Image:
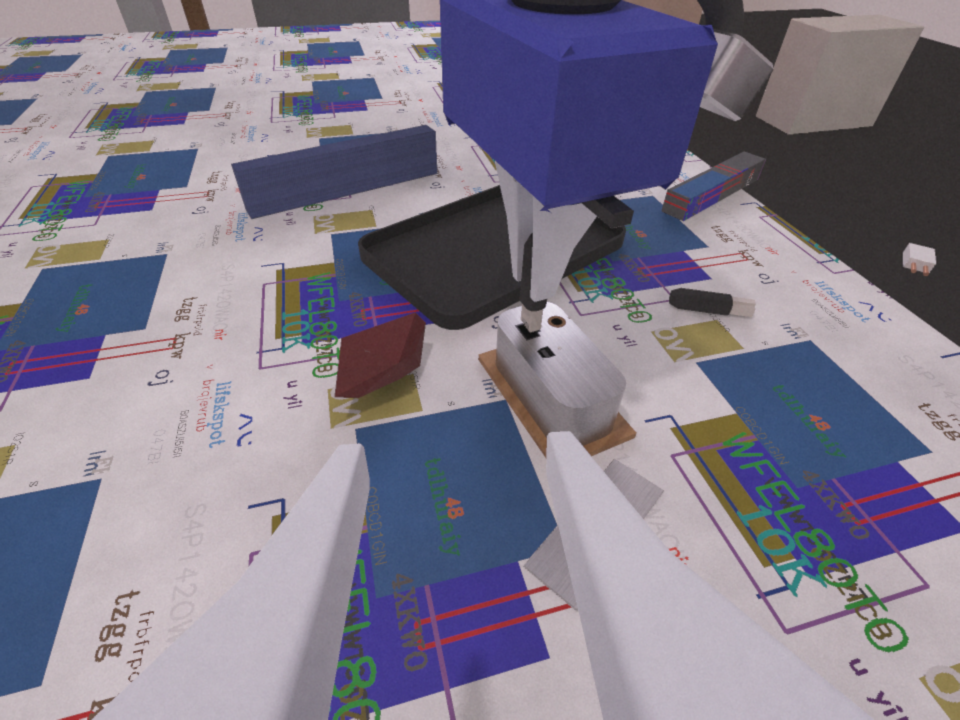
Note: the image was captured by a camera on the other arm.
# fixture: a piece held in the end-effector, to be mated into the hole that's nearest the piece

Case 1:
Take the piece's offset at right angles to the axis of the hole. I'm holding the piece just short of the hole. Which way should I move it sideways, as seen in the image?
Left.
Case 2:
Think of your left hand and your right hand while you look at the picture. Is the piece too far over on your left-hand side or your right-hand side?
It's too far over on the right-hand side.
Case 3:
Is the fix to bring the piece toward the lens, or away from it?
Toward the lens, 2.9 mm.
